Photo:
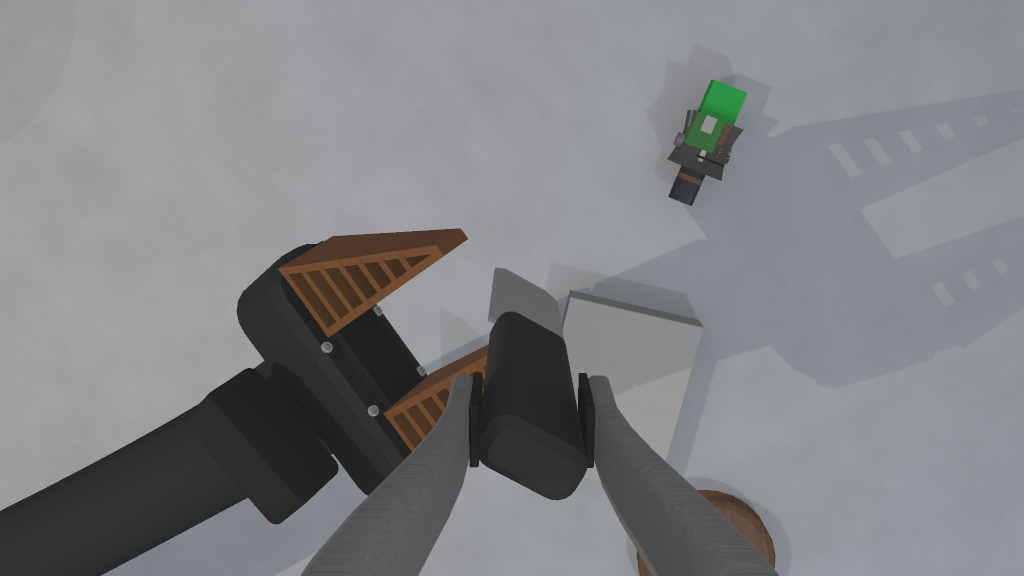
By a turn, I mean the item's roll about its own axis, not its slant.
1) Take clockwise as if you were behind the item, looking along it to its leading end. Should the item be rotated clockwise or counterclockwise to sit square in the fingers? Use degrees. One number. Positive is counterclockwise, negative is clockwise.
29
